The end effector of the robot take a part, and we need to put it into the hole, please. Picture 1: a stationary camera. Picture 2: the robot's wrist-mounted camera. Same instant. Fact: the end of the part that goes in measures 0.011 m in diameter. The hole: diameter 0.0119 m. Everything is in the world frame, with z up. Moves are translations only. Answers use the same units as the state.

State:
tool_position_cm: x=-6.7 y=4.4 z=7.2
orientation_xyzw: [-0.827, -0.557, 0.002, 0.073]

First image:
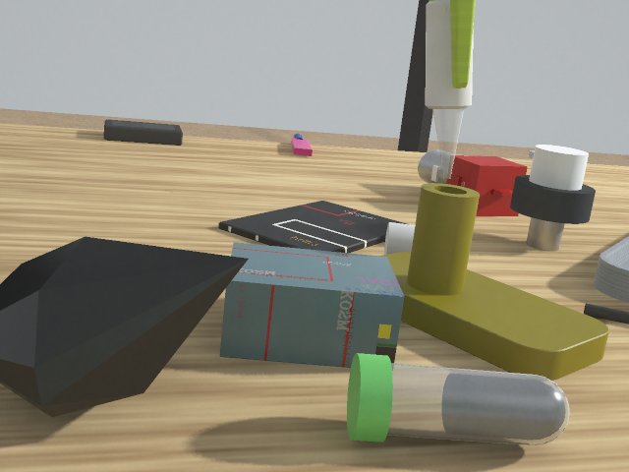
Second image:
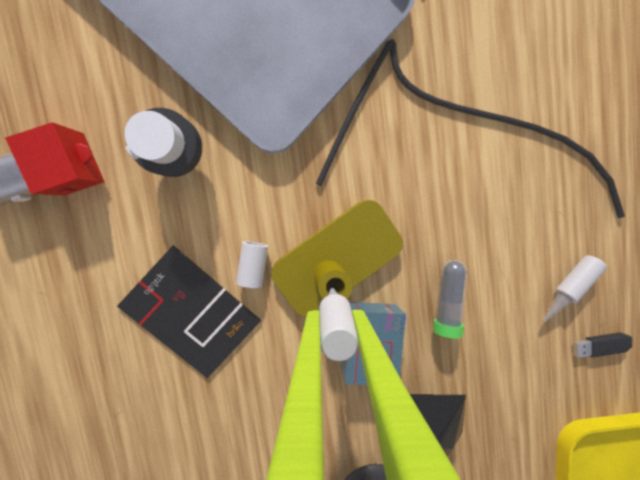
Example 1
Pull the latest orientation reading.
[-0.827, -0.557, 0.002, 0.073]

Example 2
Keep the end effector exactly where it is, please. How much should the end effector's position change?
x=0.0 y=0.0 z=0.0
